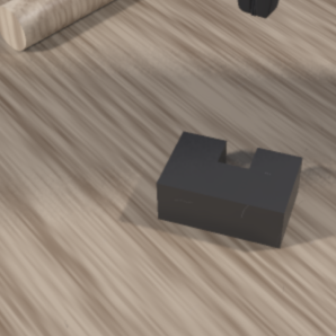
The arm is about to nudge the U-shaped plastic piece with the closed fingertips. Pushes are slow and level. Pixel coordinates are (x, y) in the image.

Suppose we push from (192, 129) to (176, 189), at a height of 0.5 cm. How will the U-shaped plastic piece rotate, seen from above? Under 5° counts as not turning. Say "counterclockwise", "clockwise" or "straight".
counterclockwise

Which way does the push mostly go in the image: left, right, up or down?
down
